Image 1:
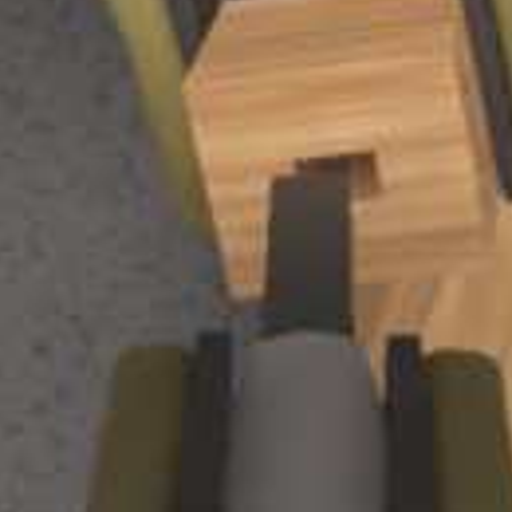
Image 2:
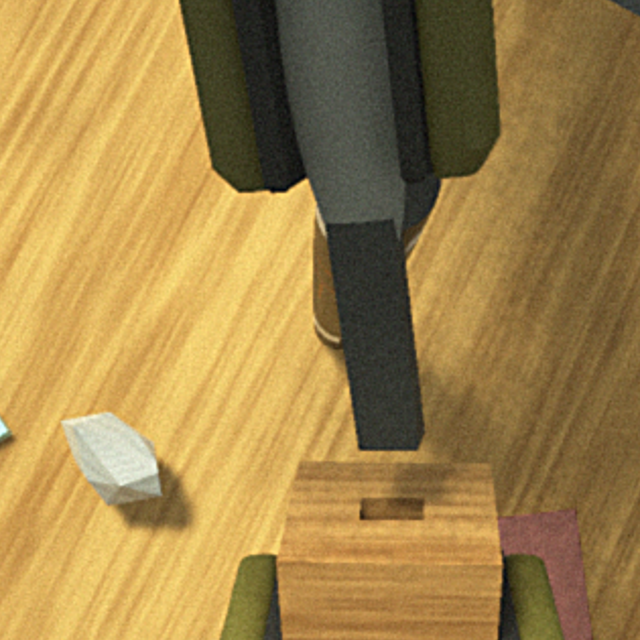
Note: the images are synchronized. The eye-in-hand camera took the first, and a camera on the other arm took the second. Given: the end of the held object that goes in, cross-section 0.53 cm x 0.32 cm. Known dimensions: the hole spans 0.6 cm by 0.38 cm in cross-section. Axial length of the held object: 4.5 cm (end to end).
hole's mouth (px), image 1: (338, 179)
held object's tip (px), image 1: (311, 195)
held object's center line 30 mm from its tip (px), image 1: (306, 461)
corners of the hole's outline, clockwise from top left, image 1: (292, 160), (374, 150), (383, 197), (303, 207)
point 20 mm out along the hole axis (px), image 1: (298, 317)
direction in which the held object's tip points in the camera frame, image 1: [0.01, -0.48, 0.88]
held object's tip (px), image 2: (392, 443)
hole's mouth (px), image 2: (392, 508)
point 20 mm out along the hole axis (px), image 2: (391, 308)
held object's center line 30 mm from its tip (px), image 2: (343, 73)
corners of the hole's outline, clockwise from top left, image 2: (361, 497), (423, 498), (423, 520), (359, 519)
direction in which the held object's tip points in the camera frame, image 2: [0.12, 0.88, 0.46]
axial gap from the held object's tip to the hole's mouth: 9 mm
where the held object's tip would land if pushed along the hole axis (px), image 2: (392, 527)
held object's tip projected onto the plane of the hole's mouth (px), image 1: (328, 141)
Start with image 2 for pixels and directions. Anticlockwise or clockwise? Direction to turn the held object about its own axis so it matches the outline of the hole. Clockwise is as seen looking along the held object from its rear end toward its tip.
anticlockwise
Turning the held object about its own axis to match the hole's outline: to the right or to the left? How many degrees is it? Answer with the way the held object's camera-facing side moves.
right, 10 degrees
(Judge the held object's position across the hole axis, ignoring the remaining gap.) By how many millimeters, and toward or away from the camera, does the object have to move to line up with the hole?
3 mm away from the camera.
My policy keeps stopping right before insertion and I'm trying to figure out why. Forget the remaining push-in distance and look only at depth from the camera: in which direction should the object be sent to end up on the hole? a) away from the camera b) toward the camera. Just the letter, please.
a
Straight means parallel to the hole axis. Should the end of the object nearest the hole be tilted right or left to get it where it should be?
left
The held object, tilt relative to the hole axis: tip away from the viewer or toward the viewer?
toward
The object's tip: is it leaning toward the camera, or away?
toward
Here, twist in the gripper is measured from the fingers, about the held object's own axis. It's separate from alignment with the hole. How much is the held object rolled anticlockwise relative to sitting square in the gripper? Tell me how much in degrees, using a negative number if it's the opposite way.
3
